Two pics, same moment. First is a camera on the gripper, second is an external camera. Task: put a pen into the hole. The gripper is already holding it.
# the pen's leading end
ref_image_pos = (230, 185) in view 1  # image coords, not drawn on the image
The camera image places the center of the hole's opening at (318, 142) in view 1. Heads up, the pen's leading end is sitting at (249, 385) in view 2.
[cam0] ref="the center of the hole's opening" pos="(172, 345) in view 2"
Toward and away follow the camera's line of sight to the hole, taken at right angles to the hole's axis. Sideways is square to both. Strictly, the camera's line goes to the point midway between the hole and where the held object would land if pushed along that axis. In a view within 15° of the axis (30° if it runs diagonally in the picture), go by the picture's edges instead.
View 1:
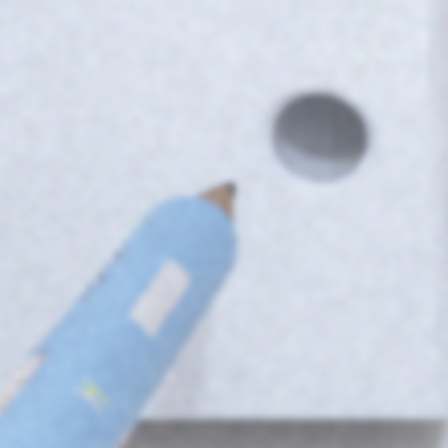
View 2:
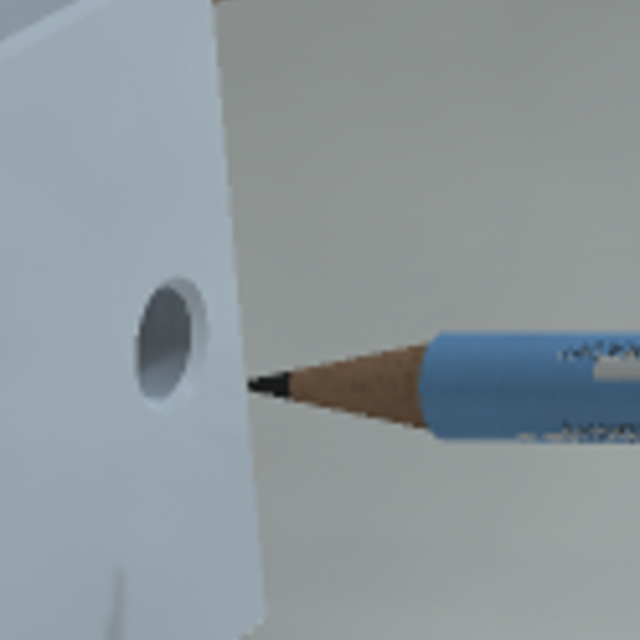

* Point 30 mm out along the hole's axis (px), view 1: (259, 280)
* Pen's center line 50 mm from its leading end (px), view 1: (77, 396)
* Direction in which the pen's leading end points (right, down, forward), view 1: [0.00, -0.16, 0.99]
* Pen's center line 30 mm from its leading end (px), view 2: (592, 387)
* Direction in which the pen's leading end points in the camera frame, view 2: [-0.87, -0.01, 0.49]
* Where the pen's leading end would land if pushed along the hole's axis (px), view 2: (132, 370)
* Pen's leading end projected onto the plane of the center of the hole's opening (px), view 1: (252, 141)
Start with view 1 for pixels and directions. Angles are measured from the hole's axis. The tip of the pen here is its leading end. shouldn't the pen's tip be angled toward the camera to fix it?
yes
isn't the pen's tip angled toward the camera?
no
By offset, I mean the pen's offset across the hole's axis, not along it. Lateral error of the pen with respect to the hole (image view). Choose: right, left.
Left
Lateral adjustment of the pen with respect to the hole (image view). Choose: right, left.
Right
